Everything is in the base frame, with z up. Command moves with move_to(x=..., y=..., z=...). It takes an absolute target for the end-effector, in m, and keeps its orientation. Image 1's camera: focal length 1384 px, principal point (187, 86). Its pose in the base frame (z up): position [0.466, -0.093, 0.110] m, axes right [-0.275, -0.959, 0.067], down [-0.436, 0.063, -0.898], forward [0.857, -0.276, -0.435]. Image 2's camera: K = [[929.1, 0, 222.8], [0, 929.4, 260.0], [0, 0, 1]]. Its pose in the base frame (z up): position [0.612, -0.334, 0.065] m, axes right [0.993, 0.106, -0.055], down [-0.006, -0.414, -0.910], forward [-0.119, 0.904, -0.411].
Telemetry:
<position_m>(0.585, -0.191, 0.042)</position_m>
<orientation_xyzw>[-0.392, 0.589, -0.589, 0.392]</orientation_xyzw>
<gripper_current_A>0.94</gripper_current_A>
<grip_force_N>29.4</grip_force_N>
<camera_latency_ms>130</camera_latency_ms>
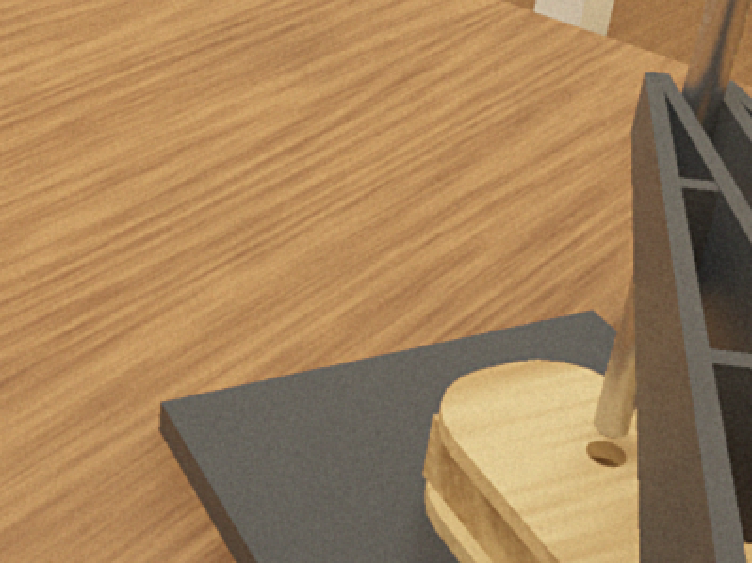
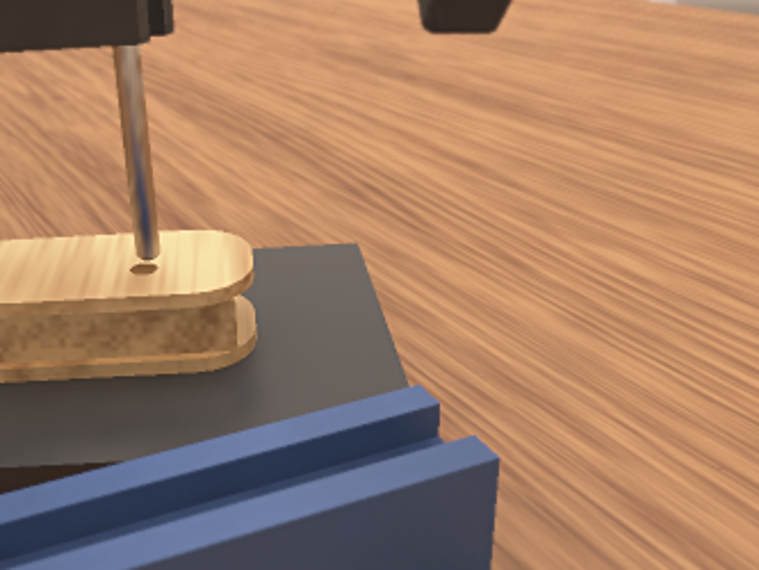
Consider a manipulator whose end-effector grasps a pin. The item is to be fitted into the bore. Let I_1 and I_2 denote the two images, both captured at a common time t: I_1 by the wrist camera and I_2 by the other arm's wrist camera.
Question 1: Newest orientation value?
[-0.392, 0.589, -0.589, 0.392]
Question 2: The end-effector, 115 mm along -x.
move_to(x=0.470, y=-0.191, z=0.042)
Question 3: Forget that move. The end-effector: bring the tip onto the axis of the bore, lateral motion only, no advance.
move_to(x=0.584, y=-0.190, z=0.042)
